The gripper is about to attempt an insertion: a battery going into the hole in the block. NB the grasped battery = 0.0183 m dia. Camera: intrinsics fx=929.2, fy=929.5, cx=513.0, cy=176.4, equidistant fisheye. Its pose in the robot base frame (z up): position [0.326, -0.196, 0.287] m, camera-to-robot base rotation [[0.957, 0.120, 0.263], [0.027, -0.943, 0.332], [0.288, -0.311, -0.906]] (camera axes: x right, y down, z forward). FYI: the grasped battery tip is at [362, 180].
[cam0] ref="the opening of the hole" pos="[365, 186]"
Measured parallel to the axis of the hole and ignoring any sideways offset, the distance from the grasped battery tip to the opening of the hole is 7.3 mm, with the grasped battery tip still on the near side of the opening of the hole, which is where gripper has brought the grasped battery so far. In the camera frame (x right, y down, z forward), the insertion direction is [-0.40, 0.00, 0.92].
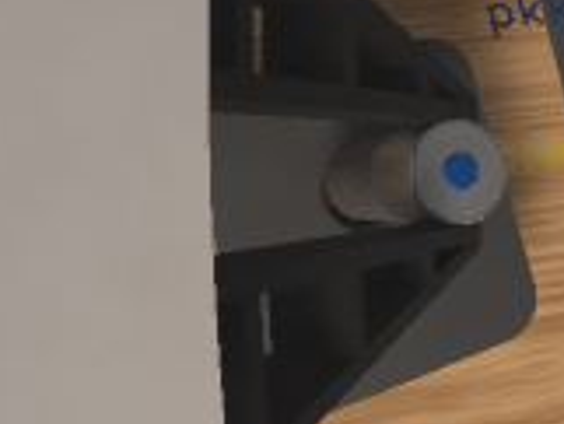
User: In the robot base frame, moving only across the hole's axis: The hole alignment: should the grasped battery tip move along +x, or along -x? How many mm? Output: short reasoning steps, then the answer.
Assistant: Move right ≈ 2.7 mm, along [0.98, 0.16, -0.10]
Move down in the image ≈ 1.4 mm, along [0.12, -0.94, -0.31]
x: 2.7 × 0.98 + 1.4 × 0.12 = 2.8 mm
Answer: +x, 2.8 mm

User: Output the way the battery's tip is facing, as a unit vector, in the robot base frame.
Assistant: [-0.15, 0.26, -0.95]

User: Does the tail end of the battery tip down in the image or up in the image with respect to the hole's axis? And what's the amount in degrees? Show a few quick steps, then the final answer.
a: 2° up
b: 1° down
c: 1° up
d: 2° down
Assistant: Tip at [362, 180]
50 mm back along its center line: [430, 174]
If it were straight, that would be at [428, 182]
The difference has a component of 8.5 px up in the image
At about 5.37 px/mm, that's 8.5 / 5.37 = 1.6 mm
Its tail end leans asin(1.6 / 50) = 2° that way, so its tip points down in the image
Answer: a

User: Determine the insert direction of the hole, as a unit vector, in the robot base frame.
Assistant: [-0.14, 0.30, -0.94]

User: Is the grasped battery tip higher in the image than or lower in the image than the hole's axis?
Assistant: Higher

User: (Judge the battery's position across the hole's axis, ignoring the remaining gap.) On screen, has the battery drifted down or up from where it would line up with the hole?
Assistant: Up
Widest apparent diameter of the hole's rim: 79 px
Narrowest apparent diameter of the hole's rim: 75 px
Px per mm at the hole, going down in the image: 4.1
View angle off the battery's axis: 15°
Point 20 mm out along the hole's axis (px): [387, 187]
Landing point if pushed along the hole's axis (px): [354, 180]
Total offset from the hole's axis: 3.0 mm
